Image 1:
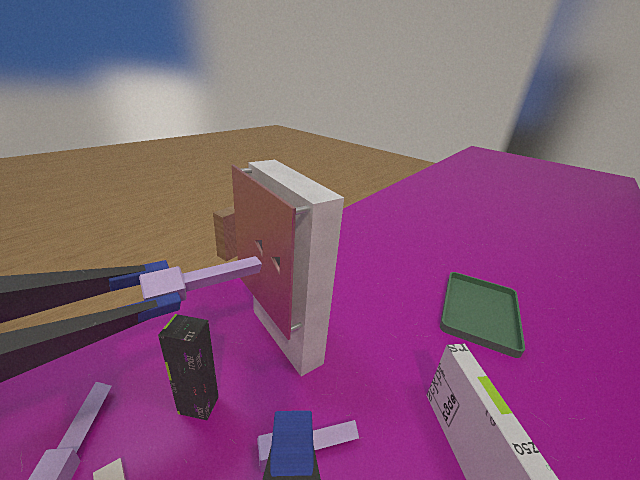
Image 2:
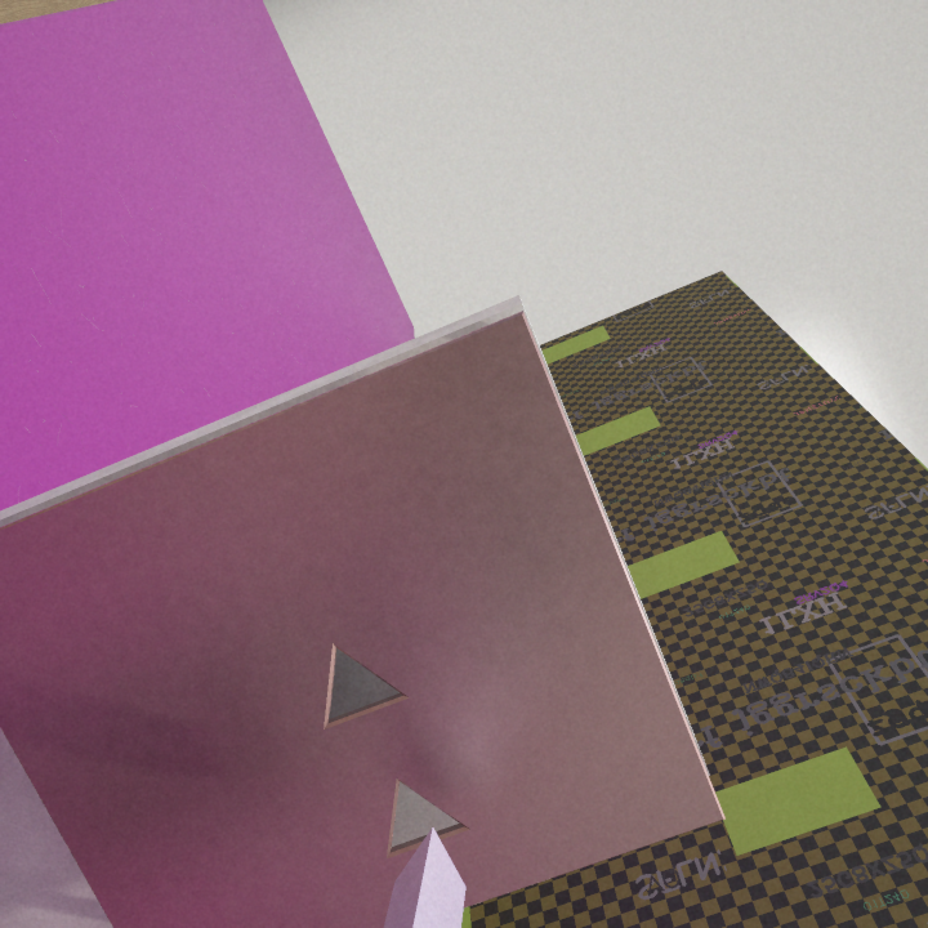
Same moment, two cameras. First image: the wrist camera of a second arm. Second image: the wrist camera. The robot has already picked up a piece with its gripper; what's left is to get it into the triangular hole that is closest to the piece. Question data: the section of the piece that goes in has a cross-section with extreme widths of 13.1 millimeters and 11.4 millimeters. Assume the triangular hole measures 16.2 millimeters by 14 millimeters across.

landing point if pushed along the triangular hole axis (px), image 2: [436, 816]
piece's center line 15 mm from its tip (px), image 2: [422, 912]
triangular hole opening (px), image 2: [417, 822]
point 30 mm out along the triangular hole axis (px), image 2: [403, 925]
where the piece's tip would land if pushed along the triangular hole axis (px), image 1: [276, 258]
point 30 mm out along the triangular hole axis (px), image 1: [241, 273]
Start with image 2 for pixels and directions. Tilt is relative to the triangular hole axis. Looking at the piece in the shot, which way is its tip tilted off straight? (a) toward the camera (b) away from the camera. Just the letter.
b
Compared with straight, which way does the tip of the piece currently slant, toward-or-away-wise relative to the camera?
Away from the camera
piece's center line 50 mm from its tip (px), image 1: [192, 280]
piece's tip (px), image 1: [259, 263]
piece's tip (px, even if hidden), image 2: [431, 863]
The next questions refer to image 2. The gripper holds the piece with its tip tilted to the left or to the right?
The tip is tilted to the right.
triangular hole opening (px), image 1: [276, 262]
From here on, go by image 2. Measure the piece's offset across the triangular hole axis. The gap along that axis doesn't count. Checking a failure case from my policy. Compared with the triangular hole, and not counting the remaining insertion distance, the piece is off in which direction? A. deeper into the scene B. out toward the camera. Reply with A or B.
B
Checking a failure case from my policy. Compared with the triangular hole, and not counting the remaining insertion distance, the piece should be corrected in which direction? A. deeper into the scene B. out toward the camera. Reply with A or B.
A
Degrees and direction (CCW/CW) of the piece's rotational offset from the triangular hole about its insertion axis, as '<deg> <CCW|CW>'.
25 CW
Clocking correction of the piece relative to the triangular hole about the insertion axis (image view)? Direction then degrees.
CCW 25 deg
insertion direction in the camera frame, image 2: [0.03, -0.23, 0.97]
